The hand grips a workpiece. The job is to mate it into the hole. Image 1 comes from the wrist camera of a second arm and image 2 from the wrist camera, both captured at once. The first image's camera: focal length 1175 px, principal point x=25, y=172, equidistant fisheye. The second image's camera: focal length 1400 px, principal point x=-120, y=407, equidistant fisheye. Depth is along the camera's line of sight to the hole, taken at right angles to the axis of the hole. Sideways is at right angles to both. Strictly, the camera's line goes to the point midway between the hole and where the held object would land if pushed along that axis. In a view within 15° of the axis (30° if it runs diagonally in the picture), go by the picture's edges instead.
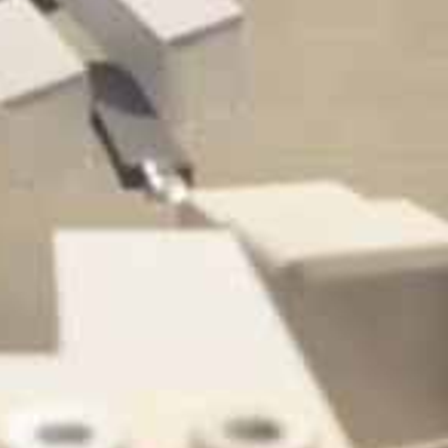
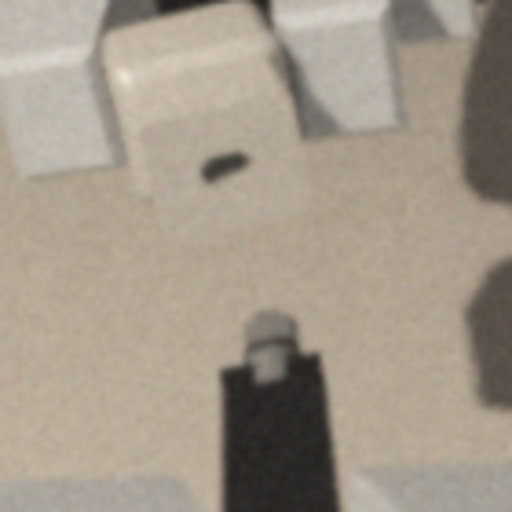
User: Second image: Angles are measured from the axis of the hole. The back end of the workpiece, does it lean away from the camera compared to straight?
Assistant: No
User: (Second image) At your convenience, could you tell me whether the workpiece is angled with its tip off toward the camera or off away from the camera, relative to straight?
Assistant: Away
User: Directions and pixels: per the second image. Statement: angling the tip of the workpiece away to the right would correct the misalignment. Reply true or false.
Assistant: false
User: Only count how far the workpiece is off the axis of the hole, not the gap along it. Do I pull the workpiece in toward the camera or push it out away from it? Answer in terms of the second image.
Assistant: Pull it in toward the camera, 2 mm.
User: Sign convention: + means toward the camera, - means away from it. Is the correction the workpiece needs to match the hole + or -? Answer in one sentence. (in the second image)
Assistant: The correction is +.
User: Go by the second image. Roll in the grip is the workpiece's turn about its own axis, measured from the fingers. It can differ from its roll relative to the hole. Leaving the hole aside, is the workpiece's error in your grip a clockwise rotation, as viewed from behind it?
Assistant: No
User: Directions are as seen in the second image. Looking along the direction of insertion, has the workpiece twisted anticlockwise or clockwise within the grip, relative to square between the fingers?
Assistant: anticlockwise
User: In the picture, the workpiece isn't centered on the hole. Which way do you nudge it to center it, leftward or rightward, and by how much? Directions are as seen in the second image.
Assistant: Rightward, 1 mm
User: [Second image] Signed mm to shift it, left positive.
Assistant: -1 mm
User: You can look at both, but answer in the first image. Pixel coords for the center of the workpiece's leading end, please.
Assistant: x=174, y=206
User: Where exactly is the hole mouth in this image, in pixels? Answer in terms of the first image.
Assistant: x=258, y=262
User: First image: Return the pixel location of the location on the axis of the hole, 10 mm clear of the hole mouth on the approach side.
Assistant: x=217, y=230
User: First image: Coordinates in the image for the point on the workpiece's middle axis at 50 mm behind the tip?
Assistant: x=107, y=87
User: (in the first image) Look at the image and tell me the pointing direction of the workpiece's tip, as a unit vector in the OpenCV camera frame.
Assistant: [0.08, 0.33, -0.94]
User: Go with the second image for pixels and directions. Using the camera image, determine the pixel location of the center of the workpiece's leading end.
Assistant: x=269, y=317
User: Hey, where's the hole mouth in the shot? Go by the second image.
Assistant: x=226, y=169
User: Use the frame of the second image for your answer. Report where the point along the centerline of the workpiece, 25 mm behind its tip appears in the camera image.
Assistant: x=280, y=491
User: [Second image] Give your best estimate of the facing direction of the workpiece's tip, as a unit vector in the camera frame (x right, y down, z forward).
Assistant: [0.20, -0.55, 0.81]
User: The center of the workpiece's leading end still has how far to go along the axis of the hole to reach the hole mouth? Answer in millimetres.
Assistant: 25 mm
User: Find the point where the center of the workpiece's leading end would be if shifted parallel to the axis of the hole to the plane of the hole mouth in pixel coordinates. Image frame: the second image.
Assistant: x=221, y=186
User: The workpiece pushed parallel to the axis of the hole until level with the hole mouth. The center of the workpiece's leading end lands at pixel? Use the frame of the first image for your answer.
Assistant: x=265, y=279
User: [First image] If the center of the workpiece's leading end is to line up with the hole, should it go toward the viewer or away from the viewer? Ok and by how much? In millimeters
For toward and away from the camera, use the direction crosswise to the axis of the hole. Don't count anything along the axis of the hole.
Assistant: toward, 2 mm
